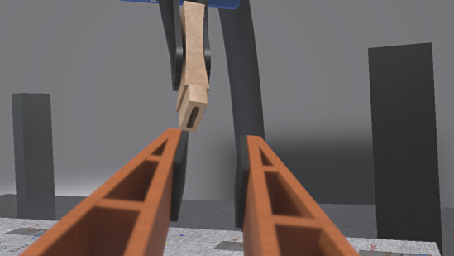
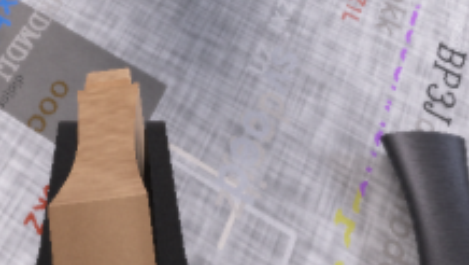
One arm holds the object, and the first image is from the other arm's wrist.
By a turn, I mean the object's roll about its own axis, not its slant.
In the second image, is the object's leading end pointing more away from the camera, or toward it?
away
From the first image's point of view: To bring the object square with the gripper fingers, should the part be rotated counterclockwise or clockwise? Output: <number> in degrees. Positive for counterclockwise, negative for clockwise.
7
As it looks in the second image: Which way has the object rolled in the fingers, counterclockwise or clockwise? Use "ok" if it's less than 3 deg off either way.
counterclockwise
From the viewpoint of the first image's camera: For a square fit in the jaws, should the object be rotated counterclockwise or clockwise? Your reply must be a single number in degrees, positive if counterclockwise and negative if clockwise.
7
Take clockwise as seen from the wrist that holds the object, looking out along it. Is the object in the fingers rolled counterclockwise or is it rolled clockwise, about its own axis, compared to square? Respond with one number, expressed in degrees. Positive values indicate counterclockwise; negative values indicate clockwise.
7
